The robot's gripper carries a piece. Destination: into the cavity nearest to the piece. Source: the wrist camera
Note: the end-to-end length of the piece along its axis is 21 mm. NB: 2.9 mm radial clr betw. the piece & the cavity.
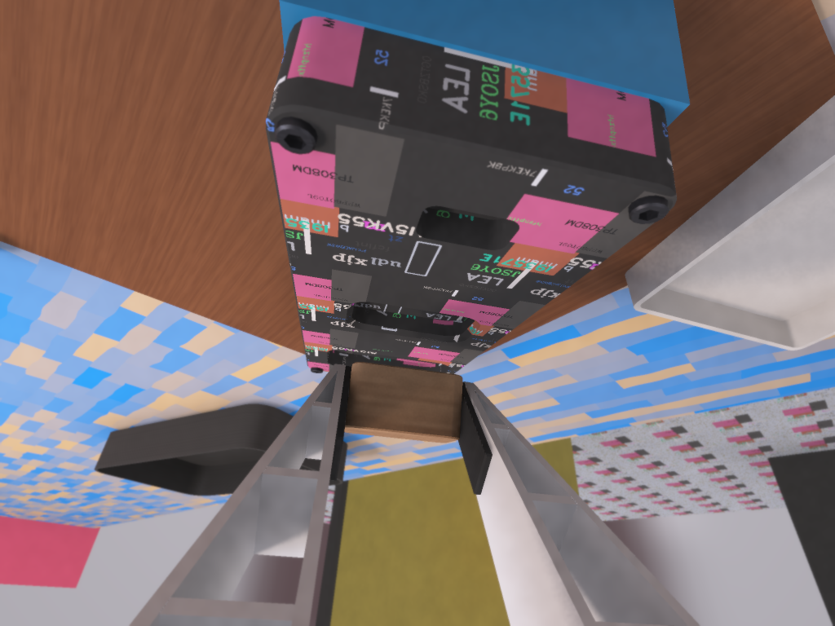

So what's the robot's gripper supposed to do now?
It's lined up and straight, so push it straight in.
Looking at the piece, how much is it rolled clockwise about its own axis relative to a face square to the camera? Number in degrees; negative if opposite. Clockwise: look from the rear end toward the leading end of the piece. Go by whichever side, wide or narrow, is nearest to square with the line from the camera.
+8
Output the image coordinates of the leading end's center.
x=405, y=374
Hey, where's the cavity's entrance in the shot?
x=411, y=324
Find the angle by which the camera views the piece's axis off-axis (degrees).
77°
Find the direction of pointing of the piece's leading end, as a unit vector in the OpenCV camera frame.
[0.09, -0.93, 0.35]
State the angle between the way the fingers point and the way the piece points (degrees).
51°
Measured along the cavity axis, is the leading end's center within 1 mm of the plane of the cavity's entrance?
No
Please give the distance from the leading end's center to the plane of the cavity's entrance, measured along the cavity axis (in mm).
19.0 mm
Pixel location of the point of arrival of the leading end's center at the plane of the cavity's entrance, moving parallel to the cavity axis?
x=410, y=322
